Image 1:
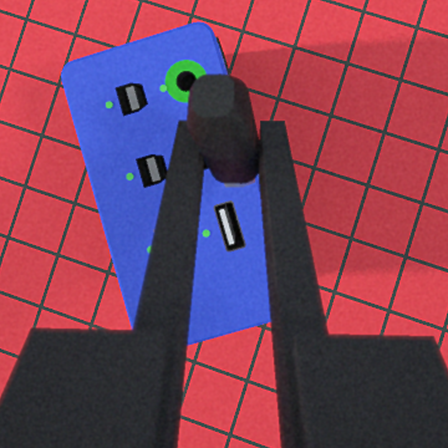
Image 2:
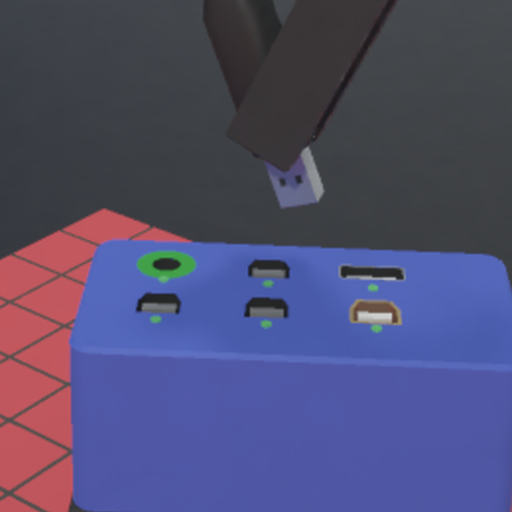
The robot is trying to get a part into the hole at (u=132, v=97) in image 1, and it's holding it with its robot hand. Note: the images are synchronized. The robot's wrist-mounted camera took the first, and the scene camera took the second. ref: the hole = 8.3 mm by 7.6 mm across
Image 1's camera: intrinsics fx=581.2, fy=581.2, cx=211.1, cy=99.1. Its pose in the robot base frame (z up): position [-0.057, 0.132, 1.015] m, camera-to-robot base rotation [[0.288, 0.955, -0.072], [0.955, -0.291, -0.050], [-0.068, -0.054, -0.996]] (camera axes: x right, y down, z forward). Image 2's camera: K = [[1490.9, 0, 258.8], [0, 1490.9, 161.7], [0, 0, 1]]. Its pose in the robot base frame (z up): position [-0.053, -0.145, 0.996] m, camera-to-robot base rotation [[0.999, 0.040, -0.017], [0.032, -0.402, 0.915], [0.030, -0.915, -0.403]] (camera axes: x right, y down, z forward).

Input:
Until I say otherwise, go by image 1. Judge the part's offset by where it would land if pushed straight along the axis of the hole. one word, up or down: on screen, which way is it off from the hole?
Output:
down
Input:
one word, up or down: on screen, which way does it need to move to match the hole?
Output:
up
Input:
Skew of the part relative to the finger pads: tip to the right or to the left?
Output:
Right
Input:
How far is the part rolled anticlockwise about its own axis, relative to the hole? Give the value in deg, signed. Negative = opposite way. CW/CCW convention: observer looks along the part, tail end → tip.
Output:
-17
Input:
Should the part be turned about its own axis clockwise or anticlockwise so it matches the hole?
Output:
Anticlockwise
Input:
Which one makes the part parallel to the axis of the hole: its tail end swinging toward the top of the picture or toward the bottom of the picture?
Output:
Down
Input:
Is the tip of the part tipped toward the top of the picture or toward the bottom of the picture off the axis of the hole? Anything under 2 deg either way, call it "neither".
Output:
Down
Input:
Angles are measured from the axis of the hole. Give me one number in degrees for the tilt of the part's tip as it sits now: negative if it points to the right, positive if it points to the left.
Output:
-5°
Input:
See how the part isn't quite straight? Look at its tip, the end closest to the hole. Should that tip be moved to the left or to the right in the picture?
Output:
Left
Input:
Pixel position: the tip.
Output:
(240, 171)
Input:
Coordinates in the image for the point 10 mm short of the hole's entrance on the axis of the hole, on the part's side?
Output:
(124, 95)
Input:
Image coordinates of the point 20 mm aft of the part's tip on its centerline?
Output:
(231, 146)
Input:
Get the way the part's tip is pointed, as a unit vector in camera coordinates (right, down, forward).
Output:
[0.15, 0.39, 0.91]
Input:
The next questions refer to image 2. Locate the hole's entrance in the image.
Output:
(159, 302)
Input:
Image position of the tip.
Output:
(305, 197)
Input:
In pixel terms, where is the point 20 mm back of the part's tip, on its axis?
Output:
(273, 108)
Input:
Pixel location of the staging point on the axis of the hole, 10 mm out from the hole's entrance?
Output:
(159, 256)
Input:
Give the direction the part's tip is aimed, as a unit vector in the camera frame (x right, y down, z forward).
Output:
[0.32, 0.88, 0.35]
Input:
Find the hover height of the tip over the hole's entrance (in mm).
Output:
13
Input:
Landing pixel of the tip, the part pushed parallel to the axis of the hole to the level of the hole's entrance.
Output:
(302, 252)
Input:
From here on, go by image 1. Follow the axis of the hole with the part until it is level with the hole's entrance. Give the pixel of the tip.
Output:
(241, 168)
